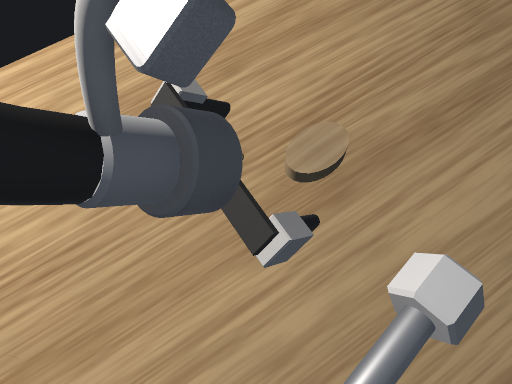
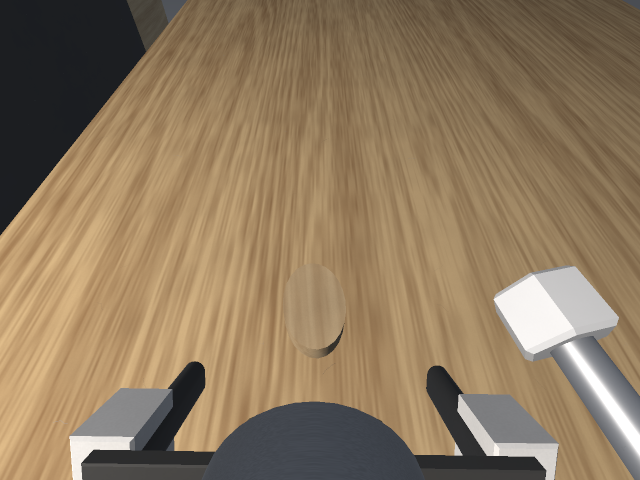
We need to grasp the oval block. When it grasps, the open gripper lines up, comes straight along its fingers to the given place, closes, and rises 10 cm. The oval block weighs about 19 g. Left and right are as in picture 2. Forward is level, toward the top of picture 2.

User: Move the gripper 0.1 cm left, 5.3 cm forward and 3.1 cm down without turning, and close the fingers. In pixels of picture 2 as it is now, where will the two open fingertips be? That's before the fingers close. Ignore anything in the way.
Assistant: (234, 306) and (395, 309)

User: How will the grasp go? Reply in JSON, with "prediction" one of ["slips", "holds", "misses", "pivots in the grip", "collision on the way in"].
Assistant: {"prediction": "holds"}

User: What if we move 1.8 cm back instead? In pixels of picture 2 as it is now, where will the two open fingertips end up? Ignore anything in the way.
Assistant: (196, 419) and (434, 423)

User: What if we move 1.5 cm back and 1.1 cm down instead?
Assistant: (204, 415) and (426, 419)

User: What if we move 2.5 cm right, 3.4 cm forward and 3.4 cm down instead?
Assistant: (271, 336) and (440, 339)
